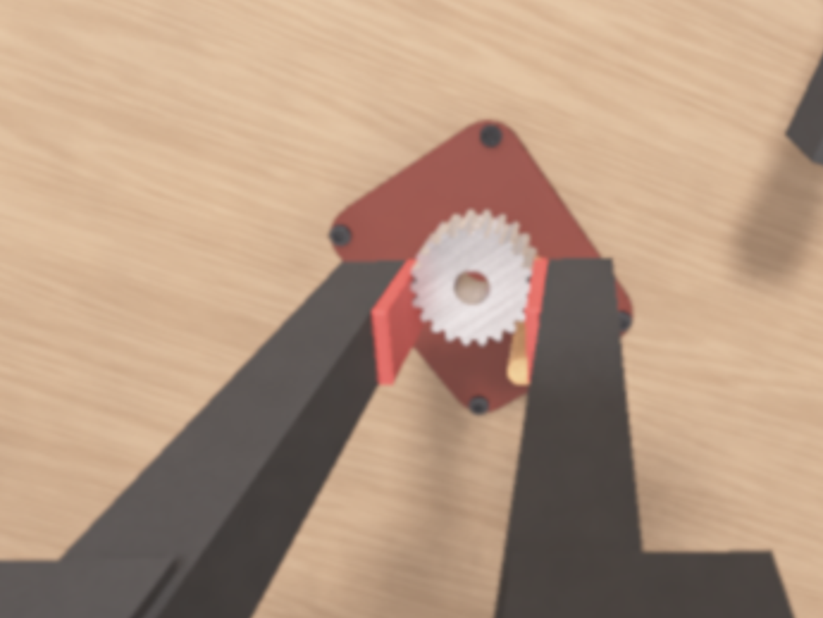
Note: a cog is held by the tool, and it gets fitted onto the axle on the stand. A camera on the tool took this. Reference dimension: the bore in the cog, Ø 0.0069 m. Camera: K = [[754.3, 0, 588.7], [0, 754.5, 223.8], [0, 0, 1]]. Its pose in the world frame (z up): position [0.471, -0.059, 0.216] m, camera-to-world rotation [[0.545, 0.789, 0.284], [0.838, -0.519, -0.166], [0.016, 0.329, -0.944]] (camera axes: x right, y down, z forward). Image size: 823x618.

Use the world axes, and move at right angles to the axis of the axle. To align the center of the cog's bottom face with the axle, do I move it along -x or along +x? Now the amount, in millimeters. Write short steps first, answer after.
Move right ≈ 13.0 mm, along [0.71, 0.70, 0.00]
Move farther from the camera ≈ 28.1 mm, along [0.70, -0.71, 0.00]
x: 13.0 × 0.71 + 28.1 × 0.7 = 28.9 mm
=> +x, 28.9 mm

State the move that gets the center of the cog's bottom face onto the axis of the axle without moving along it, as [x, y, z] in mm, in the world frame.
[29.0, -10.9, 0.0]

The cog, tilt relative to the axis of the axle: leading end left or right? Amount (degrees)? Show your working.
Leading end at (481, 265)
10 mm back along its center line: (473, 282)
If it were straight, that would be at (474, 285)
The difference has a component of 1.3 px left
At about 5.42 px/mm, that's 1.3 / 5.42 = 0.2 mm
Its rear end leans asin(0.2 / 10) = 1° that way, so its leading end points right
=> Right, 1 deg

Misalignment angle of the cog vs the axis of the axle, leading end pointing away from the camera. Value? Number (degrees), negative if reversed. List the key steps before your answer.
Leading end at (481, 265)
10 mm back along its center line: (473, 282)
If it were straight, that would be at (474, 285)
The difference has a component of 2.3 px closer to the camera
At about 4.91 px/mm, that's 2.3 / 4.91 = 0.5 mm
Its rear end leans asin(0.5 / 10) = 3° that way, so its leading end points farther from the camera
=> 3

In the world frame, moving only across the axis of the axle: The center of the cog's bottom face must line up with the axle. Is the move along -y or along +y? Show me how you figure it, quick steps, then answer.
Move right ≈ 13.0 mm, along [0.71, 0.70, 0.00]
Move farther from the camera ≈ 28.1 mm, along [0.70, -0.71, 0.00]
y: 13.0 × 0.7 + 28.1 × -0.71 = -10.9 mm
=> -y

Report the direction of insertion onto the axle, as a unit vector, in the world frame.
[0.00, 0.00, -1.00]

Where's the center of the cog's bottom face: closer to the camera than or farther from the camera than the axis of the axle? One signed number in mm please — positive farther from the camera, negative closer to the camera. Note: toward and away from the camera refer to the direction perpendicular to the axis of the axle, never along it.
-28.1
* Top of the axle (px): (522, 371)
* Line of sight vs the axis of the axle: 30 deg
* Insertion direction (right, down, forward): [-0.02, -0.33, 0.94]
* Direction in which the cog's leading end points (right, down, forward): [0.00, -0.28, 0.96]
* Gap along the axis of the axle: 10.4 mm
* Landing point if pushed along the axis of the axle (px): (487, 246)
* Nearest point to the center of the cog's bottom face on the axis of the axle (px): (519, 397)
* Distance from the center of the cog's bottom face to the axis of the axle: 30.9 mm
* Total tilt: 3 deg
